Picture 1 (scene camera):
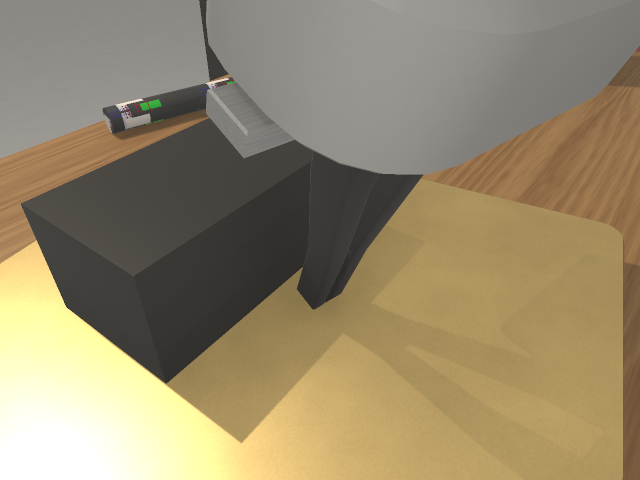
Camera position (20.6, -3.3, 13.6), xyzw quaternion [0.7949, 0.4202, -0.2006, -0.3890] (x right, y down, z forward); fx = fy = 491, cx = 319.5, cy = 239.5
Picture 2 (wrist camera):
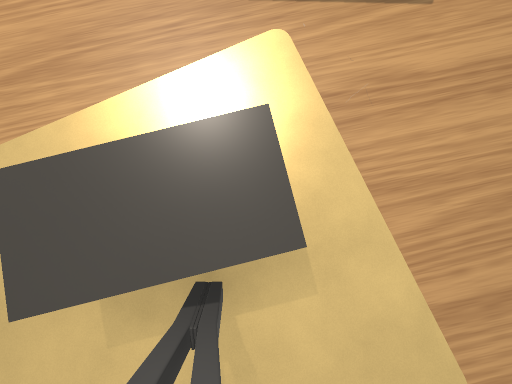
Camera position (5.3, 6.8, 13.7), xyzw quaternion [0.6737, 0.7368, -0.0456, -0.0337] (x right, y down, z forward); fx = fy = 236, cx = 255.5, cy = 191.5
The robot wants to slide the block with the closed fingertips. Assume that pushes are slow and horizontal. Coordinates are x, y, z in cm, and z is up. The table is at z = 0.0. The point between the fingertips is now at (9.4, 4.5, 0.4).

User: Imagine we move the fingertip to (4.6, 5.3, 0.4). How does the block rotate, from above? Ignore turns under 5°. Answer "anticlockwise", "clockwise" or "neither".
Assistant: anticlockwise

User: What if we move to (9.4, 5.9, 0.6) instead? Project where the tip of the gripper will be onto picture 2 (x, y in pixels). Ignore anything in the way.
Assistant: (234, 294)
